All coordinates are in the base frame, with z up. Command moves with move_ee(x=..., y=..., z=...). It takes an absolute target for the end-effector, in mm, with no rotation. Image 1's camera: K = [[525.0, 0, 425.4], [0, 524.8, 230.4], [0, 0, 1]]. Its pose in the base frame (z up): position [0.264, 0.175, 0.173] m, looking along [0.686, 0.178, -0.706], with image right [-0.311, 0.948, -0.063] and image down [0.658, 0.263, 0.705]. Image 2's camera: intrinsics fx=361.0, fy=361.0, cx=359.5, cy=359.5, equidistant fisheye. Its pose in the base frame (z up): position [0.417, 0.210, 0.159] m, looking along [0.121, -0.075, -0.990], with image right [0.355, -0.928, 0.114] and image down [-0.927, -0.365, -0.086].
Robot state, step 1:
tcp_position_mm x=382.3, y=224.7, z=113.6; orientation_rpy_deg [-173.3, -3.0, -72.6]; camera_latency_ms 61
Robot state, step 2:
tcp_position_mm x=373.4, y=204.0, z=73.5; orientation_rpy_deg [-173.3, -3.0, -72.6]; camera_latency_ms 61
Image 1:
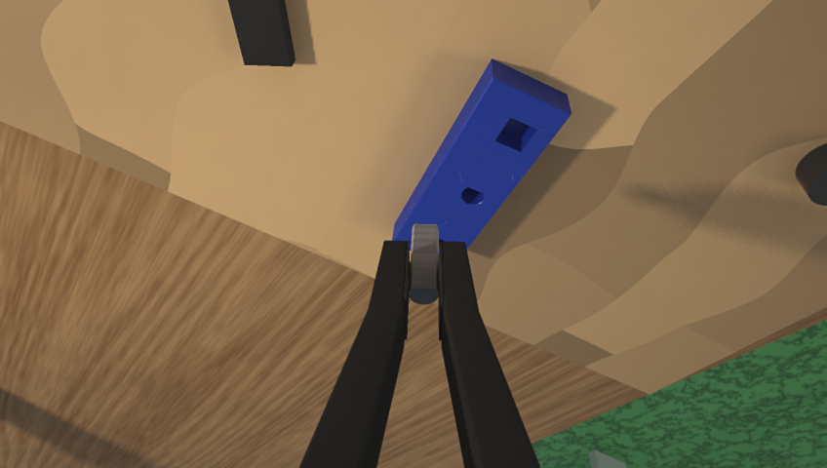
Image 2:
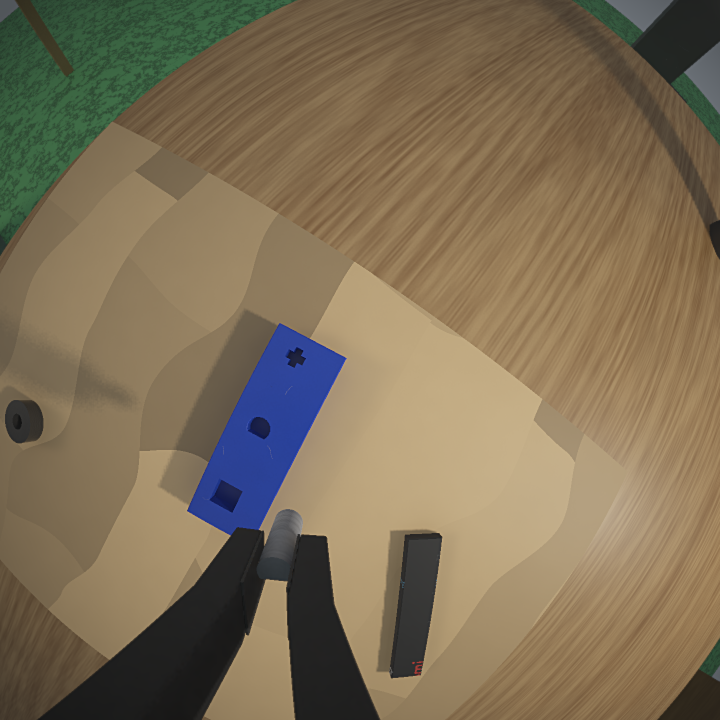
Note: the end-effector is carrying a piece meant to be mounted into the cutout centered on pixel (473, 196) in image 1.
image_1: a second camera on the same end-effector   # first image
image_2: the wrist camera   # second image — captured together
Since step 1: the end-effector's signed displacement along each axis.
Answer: x=-8.9, y=-20.7, z=-40.1
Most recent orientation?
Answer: [-173.3, -3.0, -72.6]
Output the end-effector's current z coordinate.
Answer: 73.5
